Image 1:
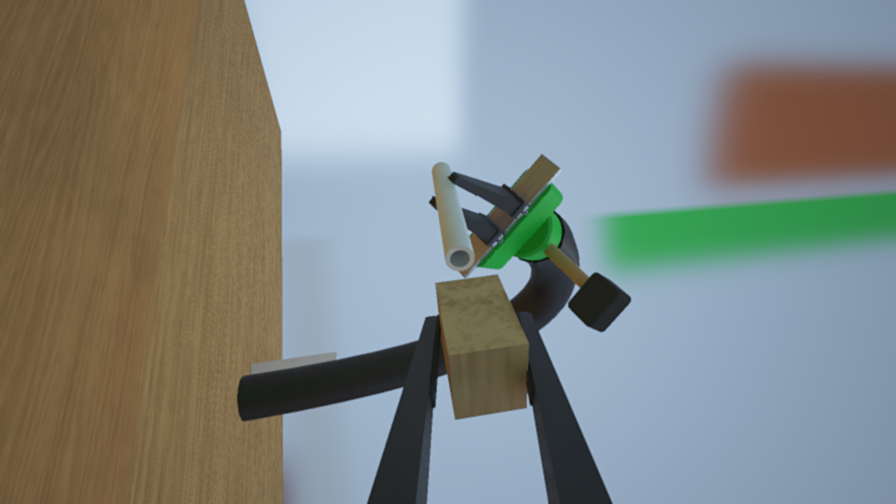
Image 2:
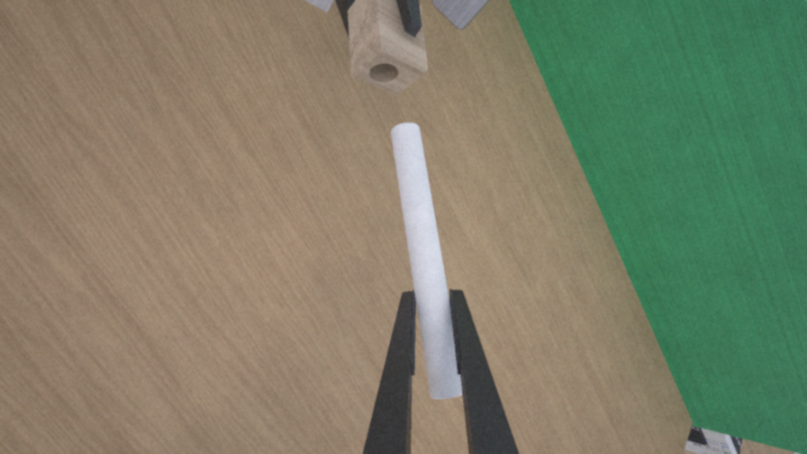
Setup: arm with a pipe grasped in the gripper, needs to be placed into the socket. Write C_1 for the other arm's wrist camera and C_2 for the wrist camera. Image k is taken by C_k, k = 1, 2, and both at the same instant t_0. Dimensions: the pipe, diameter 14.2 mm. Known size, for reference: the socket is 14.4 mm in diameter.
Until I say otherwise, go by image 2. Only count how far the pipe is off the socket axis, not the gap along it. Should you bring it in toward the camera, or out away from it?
In toward the camera
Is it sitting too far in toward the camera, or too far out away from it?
Too far out away from it
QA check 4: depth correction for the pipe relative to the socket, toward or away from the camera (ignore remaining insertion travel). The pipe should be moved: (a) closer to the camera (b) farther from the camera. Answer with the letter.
a
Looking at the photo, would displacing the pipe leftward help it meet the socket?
Yes
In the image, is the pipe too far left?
No
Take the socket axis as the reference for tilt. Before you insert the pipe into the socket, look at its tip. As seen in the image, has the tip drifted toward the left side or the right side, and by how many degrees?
The left side, 3 degrees
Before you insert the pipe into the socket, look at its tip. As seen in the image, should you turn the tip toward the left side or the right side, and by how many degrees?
The right side, 3 degrees
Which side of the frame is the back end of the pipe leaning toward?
Right
